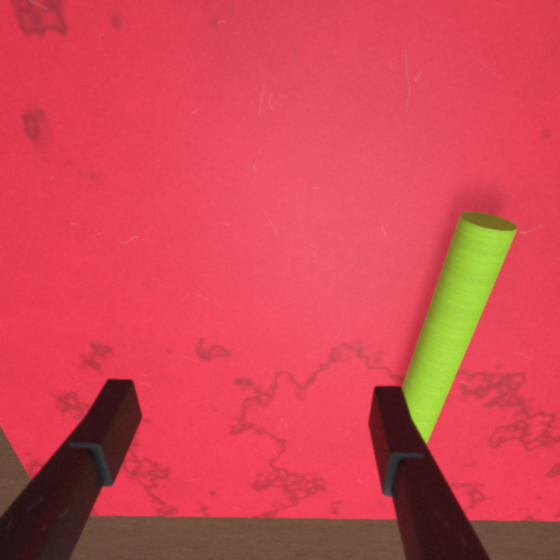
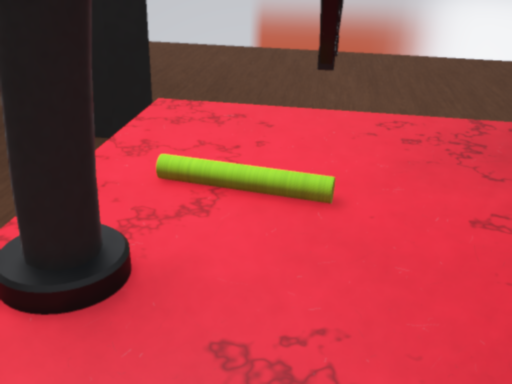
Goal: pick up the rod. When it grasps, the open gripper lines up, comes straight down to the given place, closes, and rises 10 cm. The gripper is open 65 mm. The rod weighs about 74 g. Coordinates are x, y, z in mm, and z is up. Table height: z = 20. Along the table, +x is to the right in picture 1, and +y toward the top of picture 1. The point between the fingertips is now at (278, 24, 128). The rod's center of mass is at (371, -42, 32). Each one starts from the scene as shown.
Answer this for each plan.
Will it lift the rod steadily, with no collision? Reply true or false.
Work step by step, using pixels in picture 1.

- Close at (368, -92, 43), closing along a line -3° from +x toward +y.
Open fingertips: (366, 431) and (472, 438)
Their height above the table: 23 mm
Way in: clear.
The fingers overlap it by 2 mm from their tips.
They meet a corner or a slope.
That's too steep for friction to hold.
Answer: false

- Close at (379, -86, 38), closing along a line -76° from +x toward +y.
Open fingertips: (433, 384) and (439, 456)
Their height above the table: 18 mm
Way in: a finger hits the rod at (438, 383).
Answer: false
